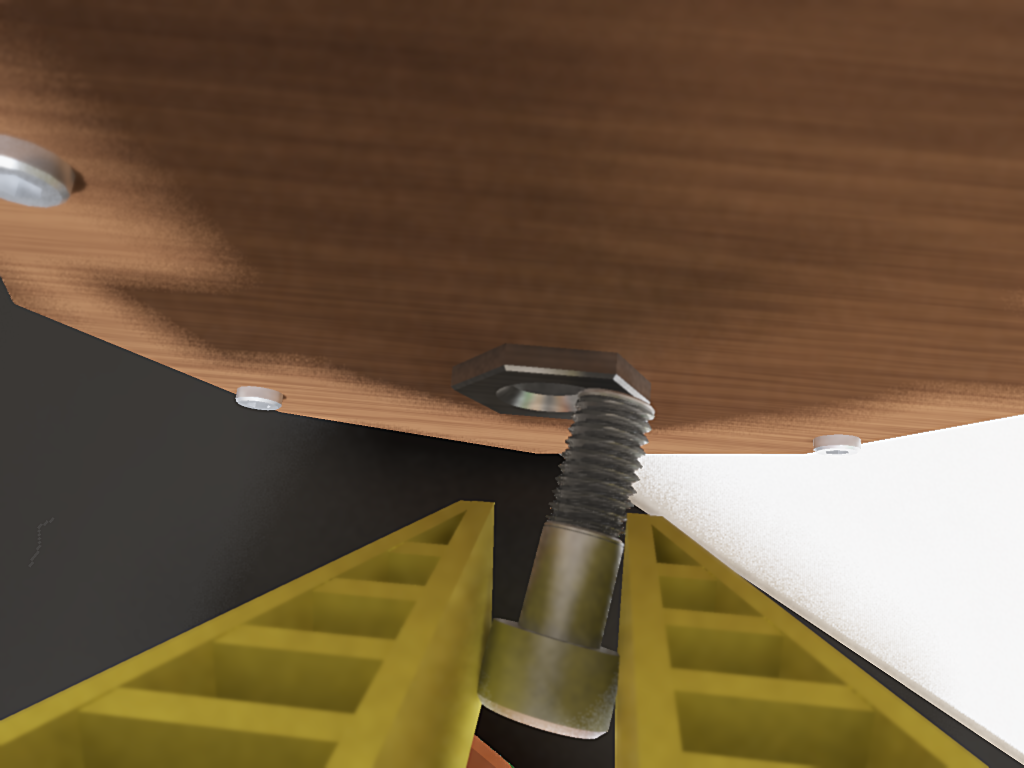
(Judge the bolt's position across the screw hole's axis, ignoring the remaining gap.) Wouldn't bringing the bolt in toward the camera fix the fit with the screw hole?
No
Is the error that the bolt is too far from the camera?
No
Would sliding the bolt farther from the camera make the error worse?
No
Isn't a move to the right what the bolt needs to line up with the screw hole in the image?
No
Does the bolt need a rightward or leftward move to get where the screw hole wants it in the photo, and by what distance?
Leftward, 7 mm
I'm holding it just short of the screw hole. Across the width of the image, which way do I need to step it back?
To the left.
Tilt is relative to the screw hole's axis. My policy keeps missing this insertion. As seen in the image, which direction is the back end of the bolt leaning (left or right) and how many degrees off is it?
Left, 11.3 degrees
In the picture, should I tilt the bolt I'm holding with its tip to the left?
Yes
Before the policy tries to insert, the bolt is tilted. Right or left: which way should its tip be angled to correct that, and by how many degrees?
Left, 11.3 degrees
